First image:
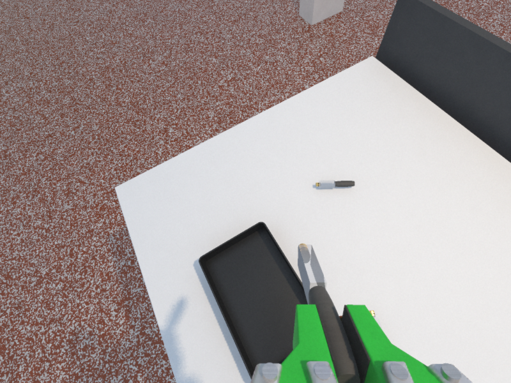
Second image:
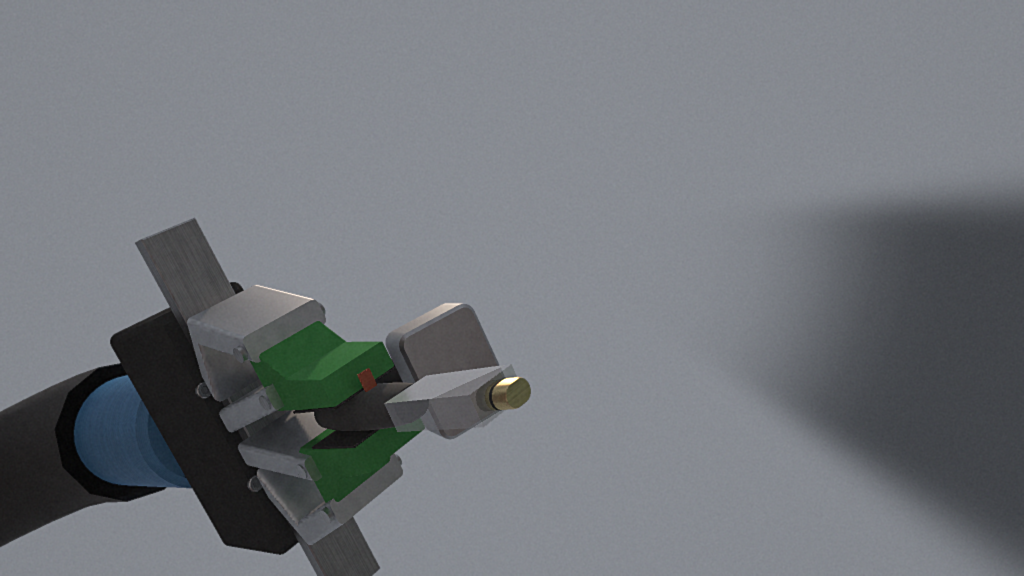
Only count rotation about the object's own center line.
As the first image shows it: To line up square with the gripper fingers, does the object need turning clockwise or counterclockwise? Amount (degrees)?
2° clockwise

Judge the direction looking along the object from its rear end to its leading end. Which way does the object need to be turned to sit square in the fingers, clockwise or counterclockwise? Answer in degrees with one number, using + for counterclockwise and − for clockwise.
-2

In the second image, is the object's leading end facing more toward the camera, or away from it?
Toward
